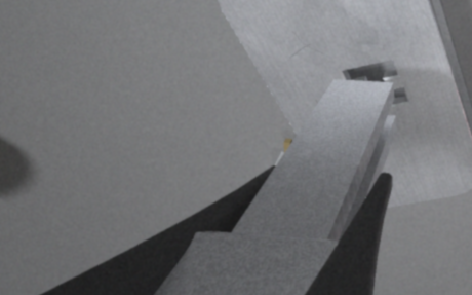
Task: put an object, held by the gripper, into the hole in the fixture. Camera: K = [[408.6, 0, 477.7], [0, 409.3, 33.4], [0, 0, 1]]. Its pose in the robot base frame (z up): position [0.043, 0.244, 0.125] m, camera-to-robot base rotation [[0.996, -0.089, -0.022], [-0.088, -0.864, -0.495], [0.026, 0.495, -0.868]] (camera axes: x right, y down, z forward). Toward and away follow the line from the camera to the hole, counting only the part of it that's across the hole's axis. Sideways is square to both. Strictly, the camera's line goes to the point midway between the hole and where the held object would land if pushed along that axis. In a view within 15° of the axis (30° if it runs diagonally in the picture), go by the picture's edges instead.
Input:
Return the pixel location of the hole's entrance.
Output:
(375, 87)
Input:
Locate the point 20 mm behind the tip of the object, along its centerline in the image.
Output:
(340, 159)
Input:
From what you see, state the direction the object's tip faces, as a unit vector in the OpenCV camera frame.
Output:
[0.05, -0.45, 0.89]
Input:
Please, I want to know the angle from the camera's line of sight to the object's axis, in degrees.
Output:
40
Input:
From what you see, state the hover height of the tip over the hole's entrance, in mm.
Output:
17.7
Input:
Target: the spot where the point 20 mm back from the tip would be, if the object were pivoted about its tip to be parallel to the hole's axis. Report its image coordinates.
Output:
(347, 162)
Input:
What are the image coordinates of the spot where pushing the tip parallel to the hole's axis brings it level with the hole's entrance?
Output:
(378, 68)
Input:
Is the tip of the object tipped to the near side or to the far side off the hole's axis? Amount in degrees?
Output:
1 deg to the far side
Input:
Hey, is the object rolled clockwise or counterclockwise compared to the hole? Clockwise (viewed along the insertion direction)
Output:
clockwise
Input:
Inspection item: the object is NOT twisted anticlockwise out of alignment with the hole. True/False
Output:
True
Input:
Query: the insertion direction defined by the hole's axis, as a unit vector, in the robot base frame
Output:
[0.00, 0.00, -1.00]
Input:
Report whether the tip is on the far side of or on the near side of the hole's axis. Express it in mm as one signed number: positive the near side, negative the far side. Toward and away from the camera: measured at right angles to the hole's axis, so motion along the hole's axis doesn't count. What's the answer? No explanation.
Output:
7.6
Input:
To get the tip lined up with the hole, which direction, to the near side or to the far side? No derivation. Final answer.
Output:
far side
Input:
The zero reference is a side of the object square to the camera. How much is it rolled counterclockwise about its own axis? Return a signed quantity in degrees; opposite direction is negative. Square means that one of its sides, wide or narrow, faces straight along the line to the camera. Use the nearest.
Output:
25
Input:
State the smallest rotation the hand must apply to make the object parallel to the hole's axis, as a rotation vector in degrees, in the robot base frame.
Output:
[4, 4, 0]
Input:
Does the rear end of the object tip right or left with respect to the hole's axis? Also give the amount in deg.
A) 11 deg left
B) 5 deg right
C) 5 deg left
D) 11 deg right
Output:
C
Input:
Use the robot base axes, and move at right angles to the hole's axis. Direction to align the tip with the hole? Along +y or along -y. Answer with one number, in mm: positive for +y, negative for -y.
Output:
-7.2
